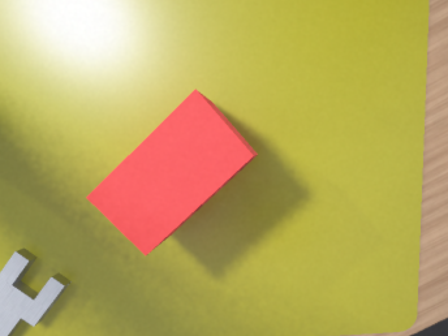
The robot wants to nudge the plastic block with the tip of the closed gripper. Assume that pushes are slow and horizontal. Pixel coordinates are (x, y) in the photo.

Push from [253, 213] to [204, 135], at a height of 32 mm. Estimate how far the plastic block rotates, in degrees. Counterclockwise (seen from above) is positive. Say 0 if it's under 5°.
45
